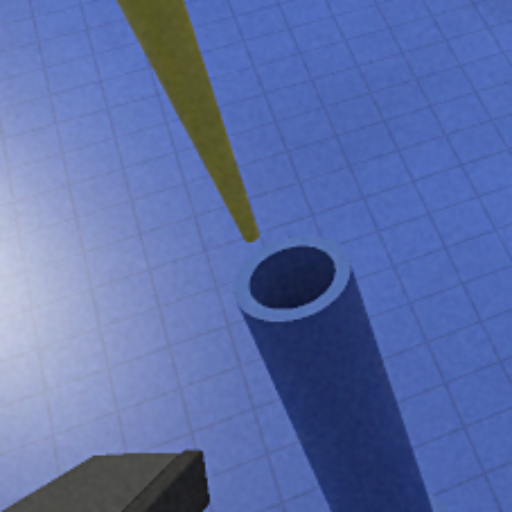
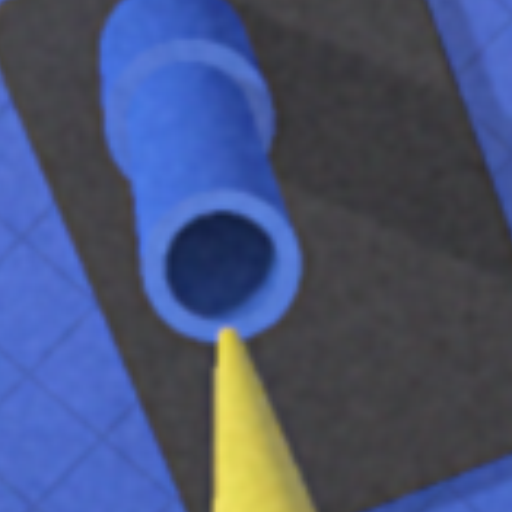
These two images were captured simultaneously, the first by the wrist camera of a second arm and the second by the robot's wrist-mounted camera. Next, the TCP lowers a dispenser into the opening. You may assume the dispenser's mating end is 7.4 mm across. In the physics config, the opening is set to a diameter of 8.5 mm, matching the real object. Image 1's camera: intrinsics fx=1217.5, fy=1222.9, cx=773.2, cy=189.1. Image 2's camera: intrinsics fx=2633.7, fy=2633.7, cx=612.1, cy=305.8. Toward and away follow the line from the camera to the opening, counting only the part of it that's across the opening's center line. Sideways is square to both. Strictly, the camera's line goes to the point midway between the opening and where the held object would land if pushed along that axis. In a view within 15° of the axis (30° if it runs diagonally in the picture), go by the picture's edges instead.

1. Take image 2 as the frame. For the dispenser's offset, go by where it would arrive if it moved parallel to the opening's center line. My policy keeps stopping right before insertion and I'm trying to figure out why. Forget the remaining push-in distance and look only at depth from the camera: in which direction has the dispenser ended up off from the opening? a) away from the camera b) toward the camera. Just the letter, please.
a
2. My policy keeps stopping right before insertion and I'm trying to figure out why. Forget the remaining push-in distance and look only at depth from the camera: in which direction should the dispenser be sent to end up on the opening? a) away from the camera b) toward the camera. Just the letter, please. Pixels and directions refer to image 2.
b
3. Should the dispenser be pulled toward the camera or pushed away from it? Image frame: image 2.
pulled
